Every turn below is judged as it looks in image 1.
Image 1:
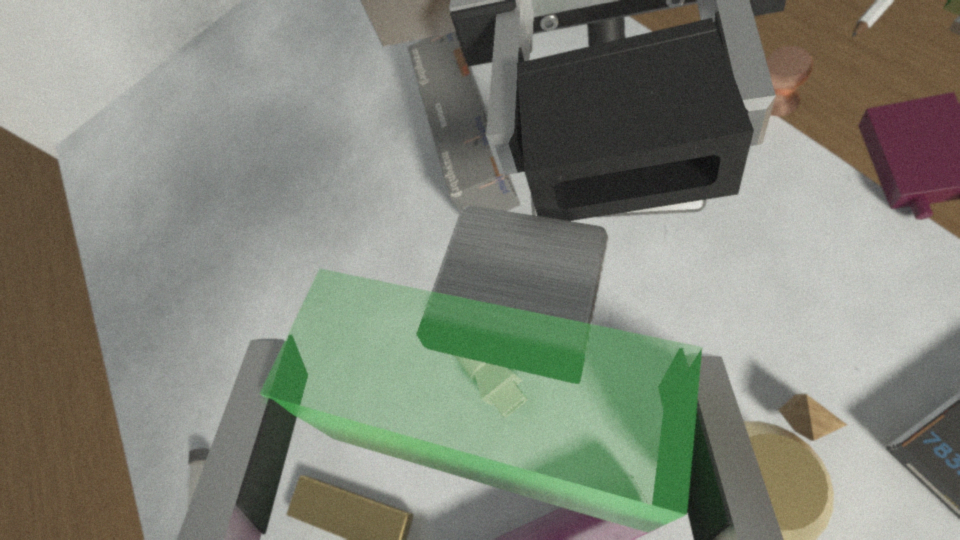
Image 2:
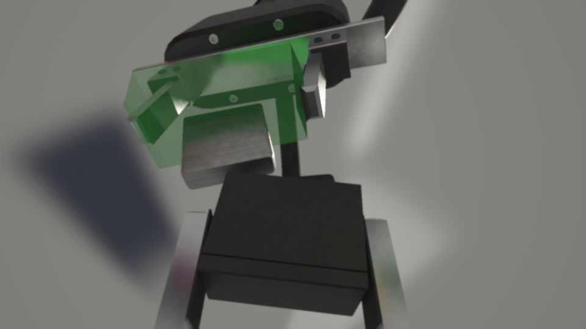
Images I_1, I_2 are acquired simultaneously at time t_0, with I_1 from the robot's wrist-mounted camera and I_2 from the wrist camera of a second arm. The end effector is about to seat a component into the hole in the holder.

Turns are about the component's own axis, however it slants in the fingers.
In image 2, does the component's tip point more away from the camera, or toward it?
toward
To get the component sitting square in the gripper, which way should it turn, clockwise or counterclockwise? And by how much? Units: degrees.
clockwise, 9°
